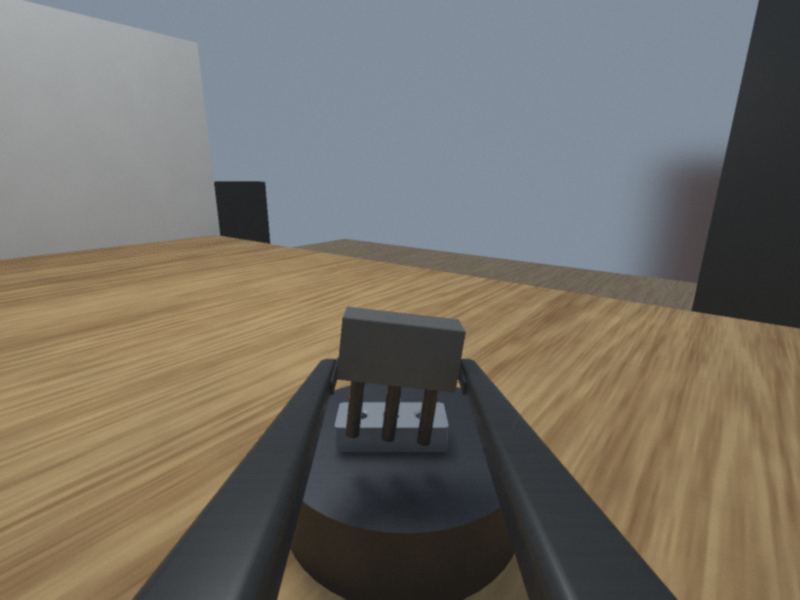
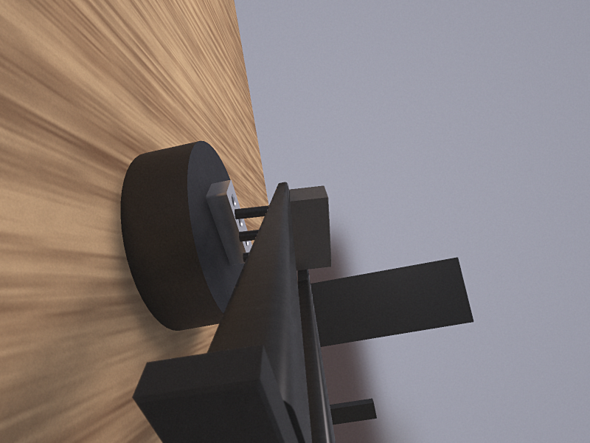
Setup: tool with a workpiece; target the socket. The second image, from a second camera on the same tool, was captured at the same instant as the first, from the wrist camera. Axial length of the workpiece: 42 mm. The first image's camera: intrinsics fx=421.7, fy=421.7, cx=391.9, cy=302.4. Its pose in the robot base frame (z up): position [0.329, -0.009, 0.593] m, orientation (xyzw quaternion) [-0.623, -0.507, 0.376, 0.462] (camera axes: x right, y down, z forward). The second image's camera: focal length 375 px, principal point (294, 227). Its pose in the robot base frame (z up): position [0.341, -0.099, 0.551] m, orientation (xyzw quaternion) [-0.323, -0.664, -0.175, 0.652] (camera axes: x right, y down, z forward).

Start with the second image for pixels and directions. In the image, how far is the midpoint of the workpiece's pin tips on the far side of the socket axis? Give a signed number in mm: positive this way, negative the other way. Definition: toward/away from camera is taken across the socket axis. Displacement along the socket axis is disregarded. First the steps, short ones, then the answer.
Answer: The second image: leading end at (239, 236), socket at (240, 221)
The first image: leading end at (387, 438), socket at (391, 414)
Let g be the gap along the axis, d the offset away from the second image's camera, and s the offset downward in the second image
s ≈ 7.3 mm
In the second image it looks -1.8 mm out along the axis: 0.97 g + 0.22 d = -1.8
In the first image it looks -1.2 mm across the axis (right is positive): 0.47 d + 0.88 s = -1.2
Solving: g = 1.8 mm, d = -16.2 mm
Final answer: -16.2

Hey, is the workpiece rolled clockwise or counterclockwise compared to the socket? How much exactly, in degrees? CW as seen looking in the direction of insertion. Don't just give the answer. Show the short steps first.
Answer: Across its leading end, its midline runs from (234, 210) to (244, 261)
Matched to the socket, that would run from (234, 210) to (244, 261)
So it's rolled about 0°
Final answer: 0°

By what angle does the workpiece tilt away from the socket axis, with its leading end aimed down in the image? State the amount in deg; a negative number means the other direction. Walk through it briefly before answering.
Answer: Leading end at (239, 236)
30 mm back along its center line: (302, 229)
If it were straight, that would be at (301, 224)
The difference has a component of 5.3 px down in the image
At about 2.13 px/mm, that's 5.3 / 2.13 = 2.5 mm
Its back end leans asin(2.5 / 30) = 5° that way, so its leading end points up in the image
Final answer: -5

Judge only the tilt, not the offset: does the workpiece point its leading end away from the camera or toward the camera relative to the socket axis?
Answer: toward
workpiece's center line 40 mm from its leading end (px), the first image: (402, 324)
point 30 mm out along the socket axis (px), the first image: (391, 340)
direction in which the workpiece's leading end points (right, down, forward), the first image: [-0.12, 0.96, 0.24]
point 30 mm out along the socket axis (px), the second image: (297, 210)
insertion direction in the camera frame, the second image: [-0.98, 0.19, 0.09]
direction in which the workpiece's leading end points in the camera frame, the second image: [-0.99, 0.11, -0.01]
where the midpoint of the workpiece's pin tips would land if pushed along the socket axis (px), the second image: (235, 237)
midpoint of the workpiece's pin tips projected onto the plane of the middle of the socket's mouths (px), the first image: (387, 443)
